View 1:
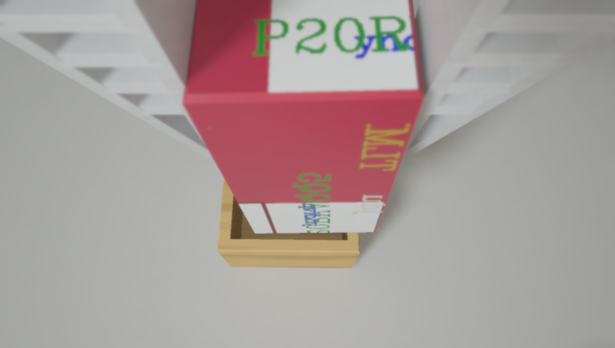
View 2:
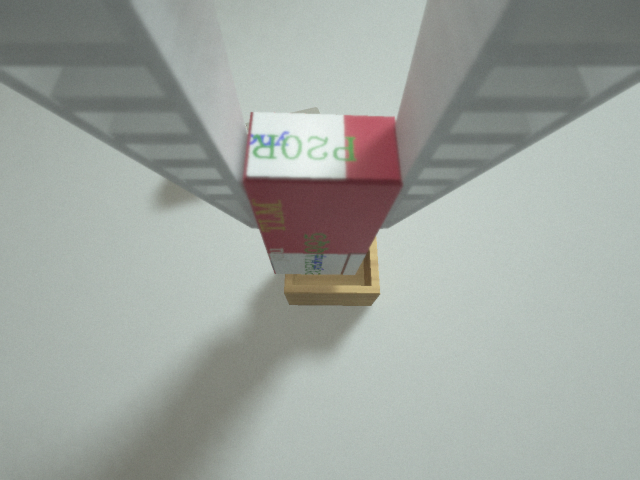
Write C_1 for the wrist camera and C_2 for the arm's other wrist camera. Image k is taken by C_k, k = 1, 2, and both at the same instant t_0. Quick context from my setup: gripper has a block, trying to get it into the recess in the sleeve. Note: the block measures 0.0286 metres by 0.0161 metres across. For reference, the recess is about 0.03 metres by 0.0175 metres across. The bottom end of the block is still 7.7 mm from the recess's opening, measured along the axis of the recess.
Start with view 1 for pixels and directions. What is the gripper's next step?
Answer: Tilt the block's rear end 2° right, pivoting on its bottom. Shift the block 6.4 mm left and 1.4 mm to the far side. Then push it straight in.
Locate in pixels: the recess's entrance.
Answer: (289, 206)
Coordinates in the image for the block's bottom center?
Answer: (314, 201)
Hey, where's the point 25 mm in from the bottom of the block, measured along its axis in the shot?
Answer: (311, 159)
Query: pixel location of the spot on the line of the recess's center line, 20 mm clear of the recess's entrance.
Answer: (286, 179)
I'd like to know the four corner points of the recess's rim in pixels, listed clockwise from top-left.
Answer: (234, 175), (346, 176), (347, 240), (230, 239)
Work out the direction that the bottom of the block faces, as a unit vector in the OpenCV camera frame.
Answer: [0.04, 0.39, 0.92]
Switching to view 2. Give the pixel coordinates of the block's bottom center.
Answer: (315, 253)
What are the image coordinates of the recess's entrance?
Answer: (331, 263)
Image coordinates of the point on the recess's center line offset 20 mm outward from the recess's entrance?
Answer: (334, 243)
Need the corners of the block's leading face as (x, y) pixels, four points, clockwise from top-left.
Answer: (279, 235), (350, 236), (352, 273), (277, 272)
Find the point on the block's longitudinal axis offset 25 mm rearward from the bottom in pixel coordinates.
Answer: (317, 224)
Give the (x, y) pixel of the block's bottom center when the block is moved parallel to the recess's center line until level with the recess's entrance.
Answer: (315, 260)
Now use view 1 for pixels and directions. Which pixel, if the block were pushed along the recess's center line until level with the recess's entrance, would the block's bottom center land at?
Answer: (314, 210)
